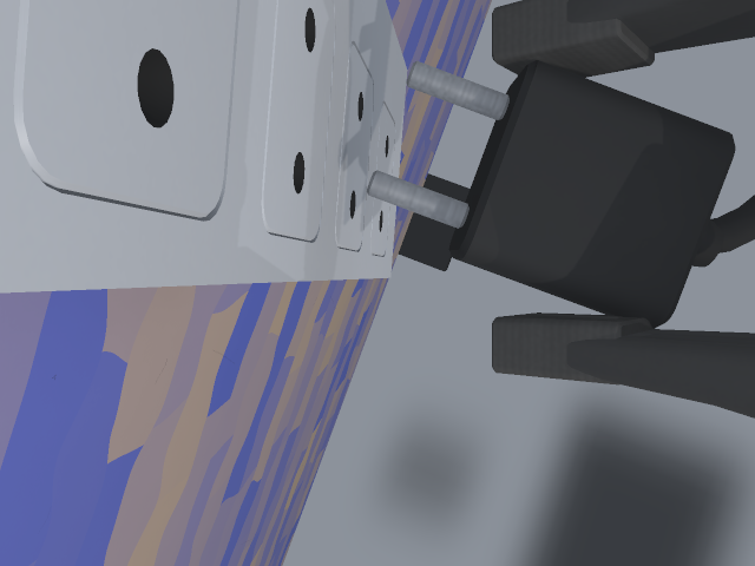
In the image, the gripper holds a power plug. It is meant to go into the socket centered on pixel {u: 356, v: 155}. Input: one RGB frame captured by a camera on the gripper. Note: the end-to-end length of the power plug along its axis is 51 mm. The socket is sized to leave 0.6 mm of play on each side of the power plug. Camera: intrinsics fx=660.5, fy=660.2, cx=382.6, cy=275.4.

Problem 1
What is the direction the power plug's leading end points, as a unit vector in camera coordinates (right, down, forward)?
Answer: [-0.94, -0.34, -0.02]
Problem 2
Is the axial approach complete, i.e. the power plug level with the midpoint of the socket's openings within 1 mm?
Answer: no
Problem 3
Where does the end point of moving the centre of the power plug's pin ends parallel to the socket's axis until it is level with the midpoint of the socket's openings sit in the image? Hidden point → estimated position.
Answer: (339, 124)
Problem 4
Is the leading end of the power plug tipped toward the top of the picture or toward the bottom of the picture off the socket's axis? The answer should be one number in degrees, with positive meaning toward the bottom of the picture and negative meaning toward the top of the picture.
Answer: -17
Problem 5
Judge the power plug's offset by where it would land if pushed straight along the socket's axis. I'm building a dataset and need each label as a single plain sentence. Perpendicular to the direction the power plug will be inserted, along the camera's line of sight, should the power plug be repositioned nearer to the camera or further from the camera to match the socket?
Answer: It should be repositioned further from the camera.
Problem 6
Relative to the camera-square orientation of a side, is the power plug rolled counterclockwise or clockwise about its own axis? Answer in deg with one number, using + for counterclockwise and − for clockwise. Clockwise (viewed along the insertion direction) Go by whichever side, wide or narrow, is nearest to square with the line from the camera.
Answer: -11
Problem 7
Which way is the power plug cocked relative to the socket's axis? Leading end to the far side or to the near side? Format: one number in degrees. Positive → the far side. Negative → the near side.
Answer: -6
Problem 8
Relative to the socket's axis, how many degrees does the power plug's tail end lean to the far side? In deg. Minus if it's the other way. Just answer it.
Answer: +6
